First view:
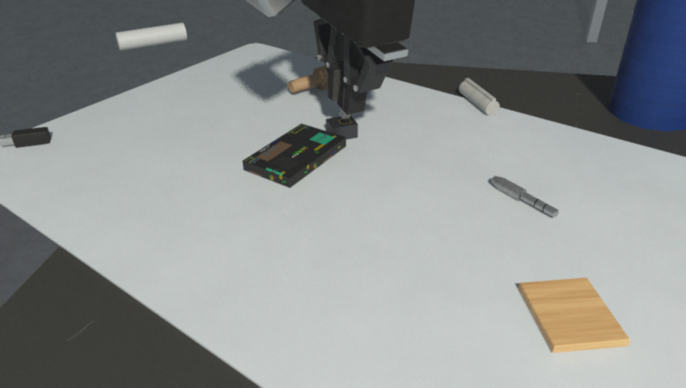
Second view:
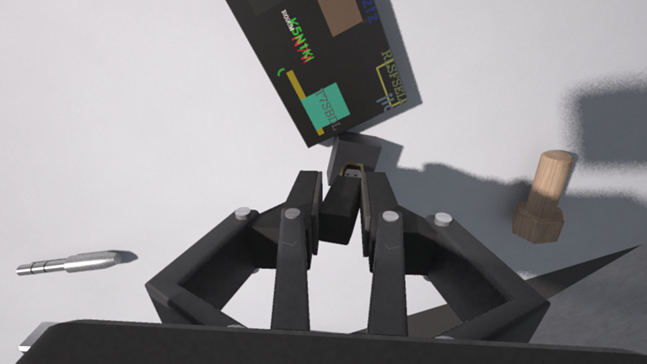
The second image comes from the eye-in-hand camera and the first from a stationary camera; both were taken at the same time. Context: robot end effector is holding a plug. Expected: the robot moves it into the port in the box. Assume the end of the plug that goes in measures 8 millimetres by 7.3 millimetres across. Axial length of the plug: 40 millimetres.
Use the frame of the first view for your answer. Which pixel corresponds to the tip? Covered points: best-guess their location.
(344, 115)
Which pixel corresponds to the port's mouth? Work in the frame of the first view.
(344, 121)
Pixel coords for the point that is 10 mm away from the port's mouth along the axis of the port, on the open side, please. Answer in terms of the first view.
(344, 111)
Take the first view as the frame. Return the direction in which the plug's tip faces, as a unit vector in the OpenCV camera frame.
[-0.12, 0.63, 0.76]
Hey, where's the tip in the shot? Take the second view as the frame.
(353, 176)
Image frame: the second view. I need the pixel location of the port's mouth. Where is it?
(352, 172)
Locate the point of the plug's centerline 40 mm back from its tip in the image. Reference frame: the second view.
(333, 228)
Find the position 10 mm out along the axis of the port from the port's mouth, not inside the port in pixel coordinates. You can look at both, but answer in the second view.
(355, 183)
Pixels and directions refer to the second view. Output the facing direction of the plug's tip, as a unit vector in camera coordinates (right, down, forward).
[0.26, -0.46, 0.85]
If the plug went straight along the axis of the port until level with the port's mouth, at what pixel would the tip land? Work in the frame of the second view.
(351, 170)
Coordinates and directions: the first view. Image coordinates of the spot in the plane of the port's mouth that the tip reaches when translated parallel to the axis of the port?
(344, 121)
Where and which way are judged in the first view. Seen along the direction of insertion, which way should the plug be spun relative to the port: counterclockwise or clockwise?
It should be spun clockwise.
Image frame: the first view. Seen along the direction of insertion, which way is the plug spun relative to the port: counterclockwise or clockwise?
It's spun counterclockwise.
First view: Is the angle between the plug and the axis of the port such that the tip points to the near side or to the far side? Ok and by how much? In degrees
Hard to tell from this view: somewhere between 2° to the near side and 26° to the far side. I'd look again from closer, or from another side.
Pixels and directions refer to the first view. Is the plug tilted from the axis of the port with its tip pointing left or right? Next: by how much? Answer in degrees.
Can't tell exactly from this view: somewhere between 30° left and 1° left. I'd look again from closer, or from another side.
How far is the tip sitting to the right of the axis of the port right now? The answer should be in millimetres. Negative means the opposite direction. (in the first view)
-0.7
